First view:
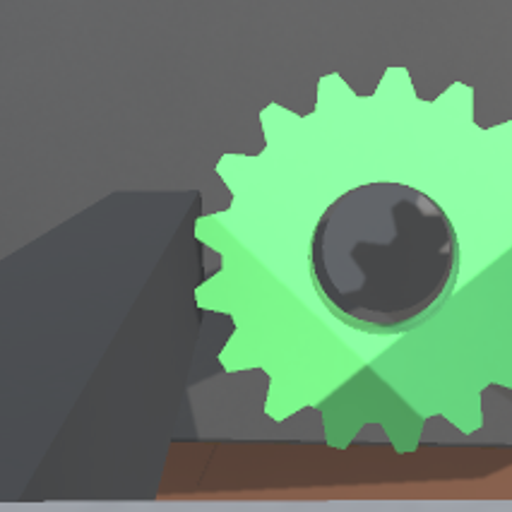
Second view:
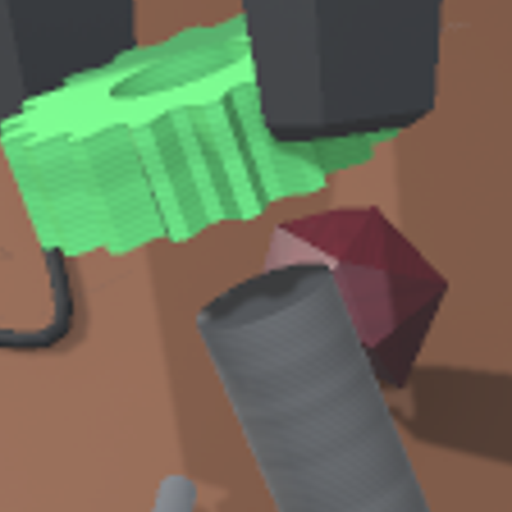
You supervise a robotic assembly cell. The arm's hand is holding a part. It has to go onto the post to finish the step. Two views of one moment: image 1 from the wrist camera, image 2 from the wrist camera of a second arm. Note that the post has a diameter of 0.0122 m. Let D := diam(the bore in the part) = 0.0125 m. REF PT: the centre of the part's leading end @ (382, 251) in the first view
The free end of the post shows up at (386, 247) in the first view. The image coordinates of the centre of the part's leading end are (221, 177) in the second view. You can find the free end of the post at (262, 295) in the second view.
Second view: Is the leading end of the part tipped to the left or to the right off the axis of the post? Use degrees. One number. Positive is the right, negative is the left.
-3.1

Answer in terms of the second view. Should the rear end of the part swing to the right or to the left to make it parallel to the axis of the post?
left

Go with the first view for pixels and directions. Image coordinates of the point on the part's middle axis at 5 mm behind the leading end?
(383, 255)

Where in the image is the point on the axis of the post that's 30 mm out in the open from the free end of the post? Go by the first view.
(398, 245)

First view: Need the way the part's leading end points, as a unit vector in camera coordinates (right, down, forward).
[-0.01, 0.09, 1.00]

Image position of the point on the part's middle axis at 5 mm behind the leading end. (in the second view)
(201, 120)

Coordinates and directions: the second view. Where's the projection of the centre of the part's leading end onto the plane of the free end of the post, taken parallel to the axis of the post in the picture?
(270, 293)

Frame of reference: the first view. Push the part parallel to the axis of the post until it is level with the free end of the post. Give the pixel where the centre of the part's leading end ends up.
(379, 252)
